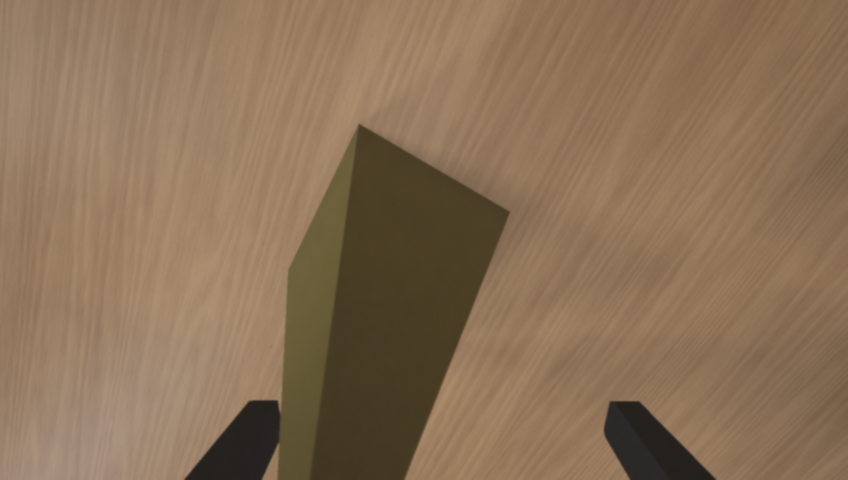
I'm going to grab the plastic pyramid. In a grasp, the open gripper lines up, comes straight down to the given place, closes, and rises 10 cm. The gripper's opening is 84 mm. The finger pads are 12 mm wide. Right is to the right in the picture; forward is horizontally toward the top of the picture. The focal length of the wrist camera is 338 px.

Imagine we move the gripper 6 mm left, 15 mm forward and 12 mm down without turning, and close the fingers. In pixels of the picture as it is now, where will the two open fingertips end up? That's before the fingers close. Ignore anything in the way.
(269, 336) and (573, 337)

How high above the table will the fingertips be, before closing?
26 mm

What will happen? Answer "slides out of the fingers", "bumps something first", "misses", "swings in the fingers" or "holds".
slides out of the fingers

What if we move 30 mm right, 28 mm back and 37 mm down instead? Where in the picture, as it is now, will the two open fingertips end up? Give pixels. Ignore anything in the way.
(406, 393) and (623, 394)

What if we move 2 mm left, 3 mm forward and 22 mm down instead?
(301, 350) and (565, 351)
